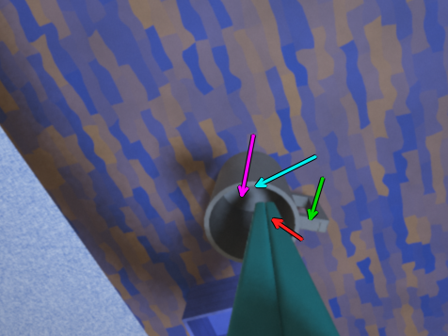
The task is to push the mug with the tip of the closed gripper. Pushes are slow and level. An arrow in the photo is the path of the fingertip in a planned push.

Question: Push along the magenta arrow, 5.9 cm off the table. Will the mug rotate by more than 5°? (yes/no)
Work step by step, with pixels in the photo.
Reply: The push goes from (253, 135) to (241, 195).
In the photo, it goes mostly down.
The center of mass is at (258, 198). Projected to the push's height, it's at (259, 214).
The push's line passes left of the center of mass.
Pushing down, left of the center of mass, turns it counterclockwise.
Answer: yes
